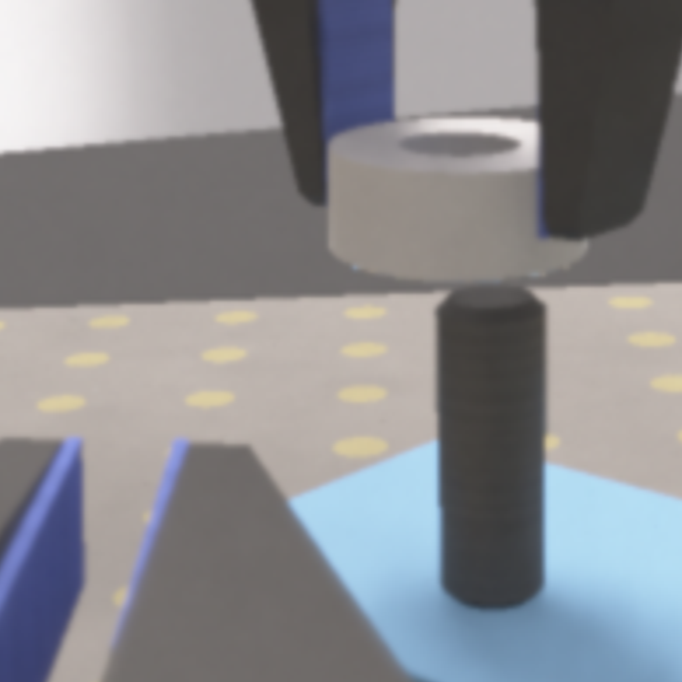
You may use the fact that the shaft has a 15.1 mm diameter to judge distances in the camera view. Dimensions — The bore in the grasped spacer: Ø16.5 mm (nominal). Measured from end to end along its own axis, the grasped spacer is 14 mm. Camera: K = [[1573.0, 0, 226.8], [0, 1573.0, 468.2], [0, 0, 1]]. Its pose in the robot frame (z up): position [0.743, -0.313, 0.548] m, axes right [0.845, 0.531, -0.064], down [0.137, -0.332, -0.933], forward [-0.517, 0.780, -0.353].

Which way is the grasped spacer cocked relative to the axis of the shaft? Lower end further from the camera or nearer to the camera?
Further
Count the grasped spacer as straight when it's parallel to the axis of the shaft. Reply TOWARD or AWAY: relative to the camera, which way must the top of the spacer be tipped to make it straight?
AWAY
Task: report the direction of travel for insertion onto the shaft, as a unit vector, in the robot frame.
[0.00, 0.00, -1.00]
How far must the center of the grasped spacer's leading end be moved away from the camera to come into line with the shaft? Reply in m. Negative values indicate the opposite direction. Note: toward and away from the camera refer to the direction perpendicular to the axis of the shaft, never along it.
-0.004
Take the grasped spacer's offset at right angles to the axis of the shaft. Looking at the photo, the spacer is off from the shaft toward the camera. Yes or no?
No
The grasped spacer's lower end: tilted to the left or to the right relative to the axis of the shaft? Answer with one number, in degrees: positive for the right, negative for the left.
-2.5
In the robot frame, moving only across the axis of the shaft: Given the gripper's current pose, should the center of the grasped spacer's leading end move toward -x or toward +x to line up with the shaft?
+x
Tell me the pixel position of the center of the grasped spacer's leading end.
(456, 246)
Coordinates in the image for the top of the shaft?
(490, 296)
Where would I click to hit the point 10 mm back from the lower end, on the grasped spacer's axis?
(458, 173)
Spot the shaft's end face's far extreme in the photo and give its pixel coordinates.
(490, 285)
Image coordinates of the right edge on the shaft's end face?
(534, 294)
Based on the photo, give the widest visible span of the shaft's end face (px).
87
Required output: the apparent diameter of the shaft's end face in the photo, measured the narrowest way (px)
22
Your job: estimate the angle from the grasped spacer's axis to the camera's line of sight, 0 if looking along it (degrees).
74.8
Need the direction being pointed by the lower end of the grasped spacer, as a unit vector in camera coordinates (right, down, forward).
[0.03, 0.92, 0.39]
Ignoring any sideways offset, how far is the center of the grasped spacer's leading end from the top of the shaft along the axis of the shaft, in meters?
0.006 m
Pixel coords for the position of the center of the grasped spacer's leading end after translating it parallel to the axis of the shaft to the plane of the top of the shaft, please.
(456, 289)
